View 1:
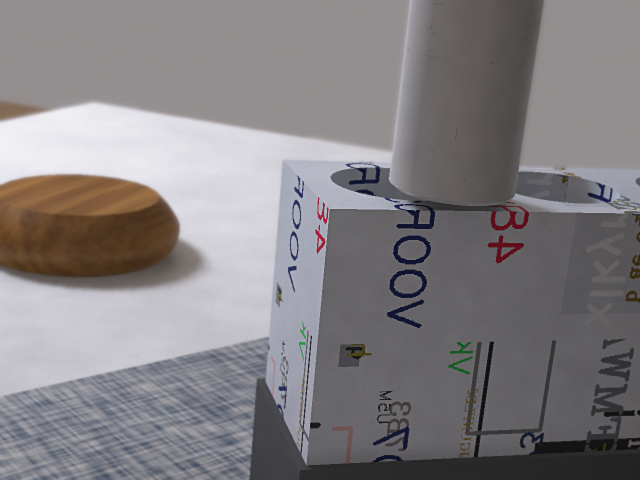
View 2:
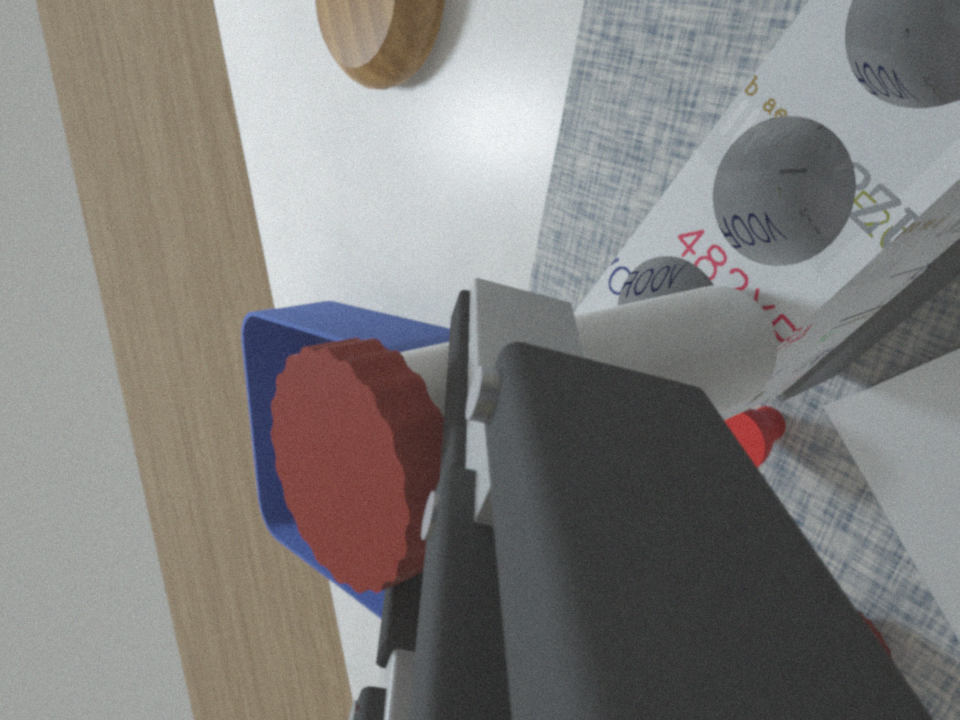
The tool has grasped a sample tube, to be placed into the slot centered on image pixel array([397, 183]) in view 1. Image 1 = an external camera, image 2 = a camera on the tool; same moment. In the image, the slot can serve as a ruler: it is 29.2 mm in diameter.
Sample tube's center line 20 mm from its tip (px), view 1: (463, 95)
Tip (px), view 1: (451, 190)
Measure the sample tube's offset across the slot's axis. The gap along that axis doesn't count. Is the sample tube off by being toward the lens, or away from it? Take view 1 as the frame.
Toward the lens, 10 mm.
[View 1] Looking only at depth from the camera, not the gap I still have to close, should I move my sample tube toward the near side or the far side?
Toward the far side.
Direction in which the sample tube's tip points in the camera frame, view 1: [-0.10, 0.95, 0.29]
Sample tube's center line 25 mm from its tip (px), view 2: (655, 366)
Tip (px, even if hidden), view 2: (720, 344)
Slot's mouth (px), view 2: (667, 318)
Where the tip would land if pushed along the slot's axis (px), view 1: (449, 200)
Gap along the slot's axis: 2 mm
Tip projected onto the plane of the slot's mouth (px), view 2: (725, 343)
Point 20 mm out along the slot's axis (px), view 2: (614, 332)
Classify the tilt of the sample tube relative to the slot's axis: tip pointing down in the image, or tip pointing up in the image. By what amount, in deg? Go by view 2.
0 degrees
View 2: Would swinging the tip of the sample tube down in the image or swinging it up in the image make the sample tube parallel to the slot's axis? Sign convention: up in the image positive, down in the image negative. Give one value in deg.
0
